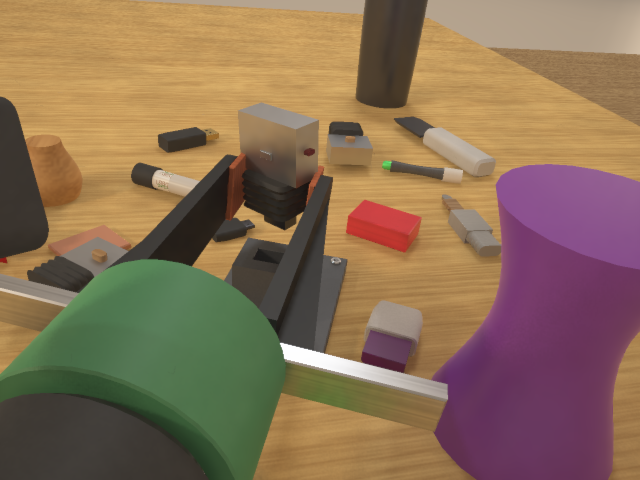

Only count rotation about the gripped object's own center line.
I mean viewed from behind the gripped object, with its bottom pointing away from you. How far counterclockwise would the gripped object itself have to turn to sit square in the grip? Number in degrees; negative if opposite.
28.3

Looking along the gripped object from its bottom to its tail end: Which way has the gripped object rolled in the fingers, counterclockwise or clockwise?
Counterclockwise

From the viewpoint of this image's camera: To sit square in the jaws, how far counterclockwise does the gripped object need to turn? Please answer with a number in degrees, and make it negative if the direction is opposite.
28.3

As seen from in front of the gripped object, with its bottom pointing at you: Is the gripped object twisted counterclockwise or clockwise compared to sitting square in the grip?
Counterclockwise
